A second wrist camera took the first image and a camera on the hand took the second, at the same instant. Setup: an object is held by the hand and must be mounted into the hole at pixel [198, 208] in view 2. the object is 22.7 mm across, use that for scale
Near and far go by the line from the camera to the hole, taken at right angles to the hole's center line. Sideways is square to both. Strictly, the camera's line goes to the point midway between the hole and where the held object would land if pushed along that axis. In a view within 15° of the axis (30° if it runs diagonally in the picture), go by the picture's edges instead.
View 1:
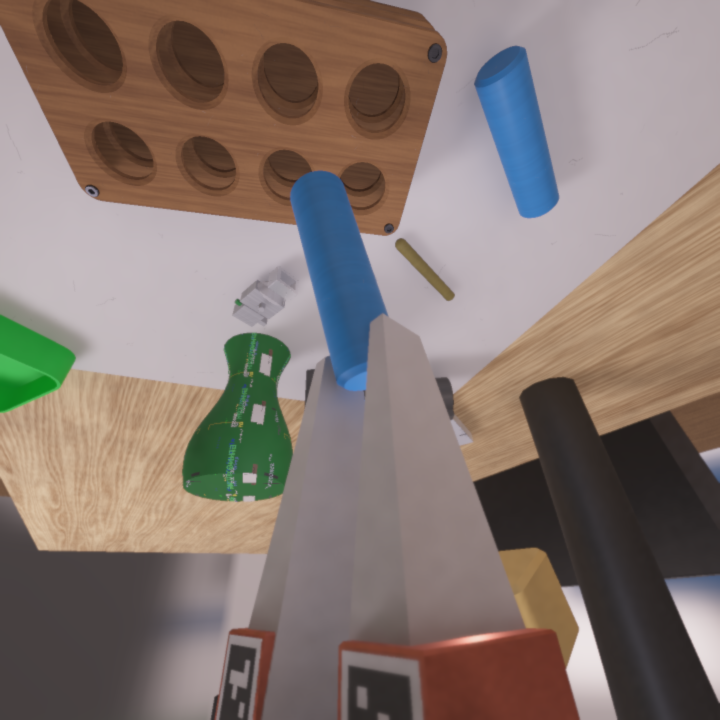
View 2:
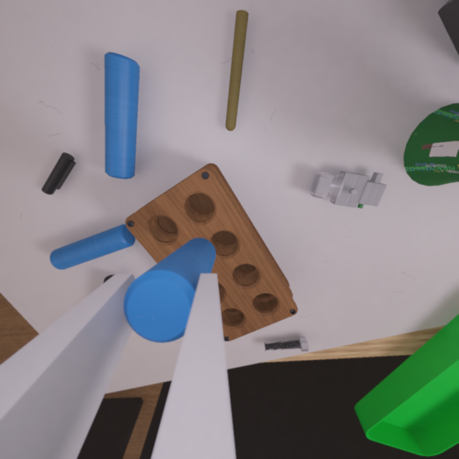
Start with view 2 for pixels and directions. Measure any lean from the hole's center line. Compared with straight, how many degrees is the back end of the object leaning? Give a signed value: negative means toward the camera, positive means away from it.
-17°

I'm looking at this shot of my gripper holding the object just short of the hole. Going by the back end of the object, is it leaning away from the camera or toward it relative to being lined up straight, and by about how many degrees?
Toward the camera, 17°

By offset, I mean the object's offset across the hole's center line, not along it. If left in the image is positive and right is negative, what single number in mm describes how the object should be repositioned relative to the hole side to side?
+14 mm

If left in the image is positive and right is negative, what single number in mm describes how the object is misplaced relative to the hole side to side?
-14 mm

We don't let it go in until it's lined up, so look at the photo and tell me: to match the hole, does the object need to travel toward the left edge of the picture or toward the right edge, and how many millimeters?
Toward the left edge, 14 mm

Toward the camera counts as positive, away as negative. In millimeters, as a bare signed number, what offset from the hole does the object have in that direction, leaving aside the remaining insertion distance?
-20
